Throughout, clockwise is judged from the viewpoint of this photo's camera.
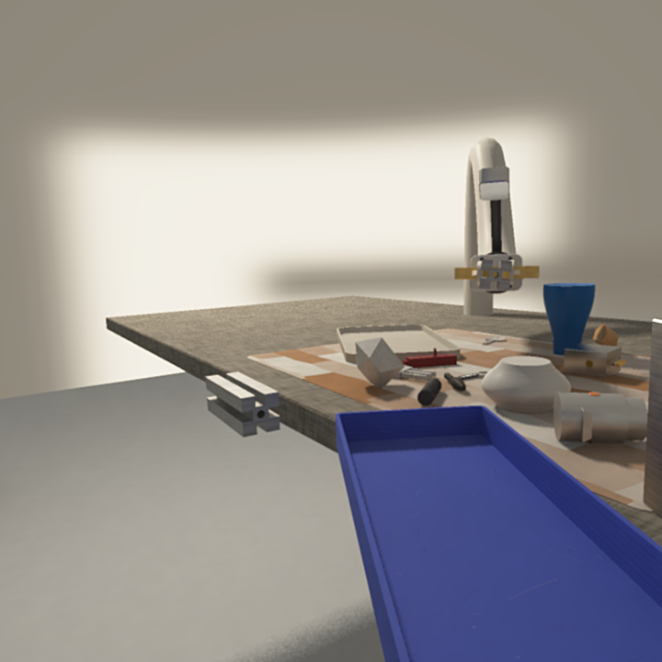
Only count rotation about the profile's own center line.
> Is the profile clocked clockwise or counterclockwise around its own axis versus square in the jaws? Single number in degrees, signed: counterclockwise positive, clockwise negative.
-5
